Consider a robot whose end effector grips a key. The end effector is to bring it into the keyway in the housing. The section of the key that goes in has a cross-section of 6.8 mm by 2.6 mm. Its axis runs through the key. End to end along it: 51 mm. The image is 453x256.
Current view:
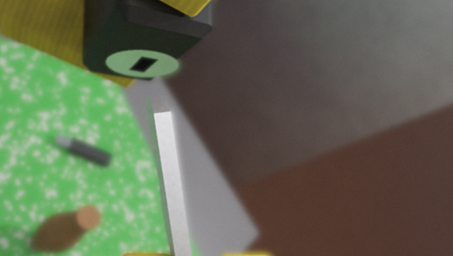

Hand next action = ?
Swing the key's back end 9° to the left and 8° nearer to the camera, pivoting on its tip. Twist it 12° clockwise, as seen from its back end. Shift the key 2.2 mm to the left and 7.5 mm further from the camera. Then slide it straight in.
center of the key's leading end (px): (155, 96)
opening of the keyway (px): (143, 64)
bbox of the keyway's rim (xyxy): [128, 56, 158, 72]
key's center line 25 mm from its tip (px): (178, 252)
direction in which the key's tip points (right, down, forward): [-0.14, -0.99, -0.06]
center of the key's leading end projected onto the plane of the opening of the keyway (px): (156, 47)
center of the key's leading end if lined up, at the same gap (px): (142, 108)
